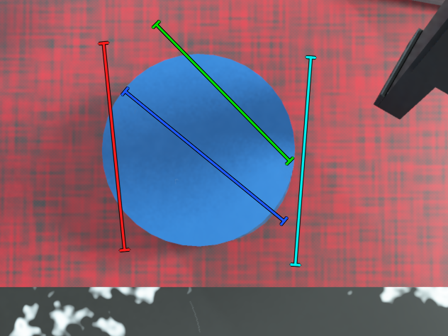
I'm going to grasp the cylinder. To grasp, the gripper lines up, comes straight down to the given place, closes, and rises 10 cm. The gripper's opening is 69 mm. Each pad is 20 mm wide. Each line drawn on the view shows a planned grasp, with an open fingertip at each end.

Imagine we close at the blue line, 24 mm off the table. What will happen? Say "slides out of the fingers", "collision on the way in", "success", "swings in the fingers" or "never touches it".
success
